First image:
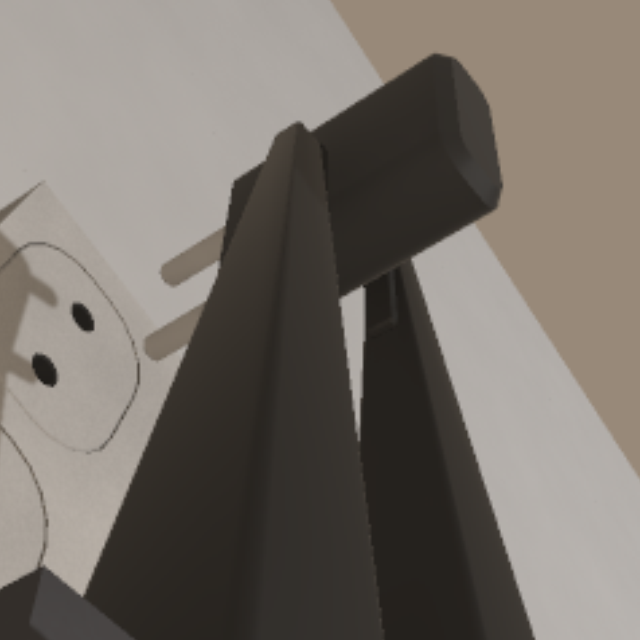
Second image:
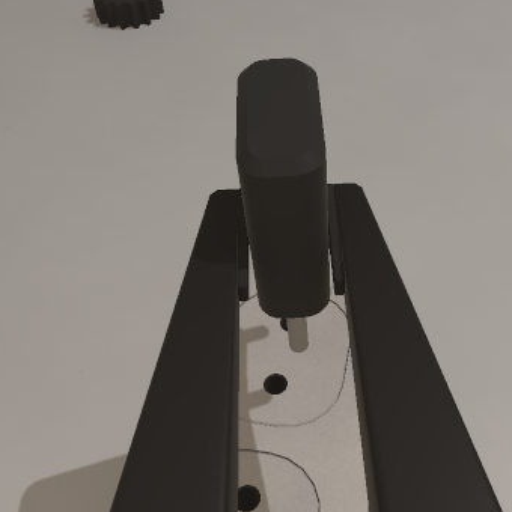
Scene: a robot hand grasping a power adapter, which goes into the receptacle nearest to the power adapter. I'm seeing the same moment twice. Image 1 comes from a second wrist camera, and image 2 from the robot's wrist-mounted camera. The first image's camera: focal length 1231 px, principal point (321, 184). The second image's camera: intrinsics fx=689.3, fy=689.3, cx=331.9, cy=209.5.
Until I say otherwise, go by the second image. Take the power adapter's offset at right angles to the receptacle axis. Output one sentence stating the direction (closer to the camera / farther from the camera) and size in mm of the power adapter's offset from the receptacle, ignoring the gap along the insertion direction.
The power adapter is 0.8 mm closer to the camera.
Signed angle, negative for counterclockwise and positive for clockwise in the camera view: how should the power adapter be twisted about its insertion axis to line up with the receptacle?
14.0°
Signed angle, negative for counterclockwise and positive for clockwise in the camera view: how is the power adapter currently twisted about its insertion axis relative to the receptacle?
-14.0°
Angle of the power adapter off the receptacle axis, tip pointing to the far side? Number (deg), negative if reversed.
2.3
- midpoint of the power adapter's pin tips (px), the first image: (159, 312)
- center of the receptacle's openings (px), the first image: (64, 342)
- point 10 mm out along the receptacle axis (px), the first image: (109, 314)
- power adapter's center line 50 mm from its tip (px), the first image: (408, 161)
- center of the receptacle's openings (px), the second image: (283, 352)
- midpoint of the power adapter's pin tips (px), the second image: (296, 311)
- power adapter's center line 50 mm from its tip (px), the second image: (282, 156)
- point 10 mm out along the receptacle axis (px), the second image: (281, 328)
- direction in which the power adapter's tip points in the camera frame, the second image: [0.02, 0.69, 0.72]
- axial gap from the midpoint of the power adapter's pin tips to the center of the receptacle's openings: 17.5 mm
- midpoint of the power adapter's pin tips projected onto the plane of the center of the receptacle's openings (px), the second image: (298, 353)
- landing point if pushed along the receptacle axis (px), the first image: (79, 360)
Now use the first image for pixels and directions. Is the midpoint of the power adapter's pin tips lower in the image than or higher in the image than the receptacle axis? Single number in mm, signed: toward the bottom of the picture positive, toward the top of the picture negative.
3.9
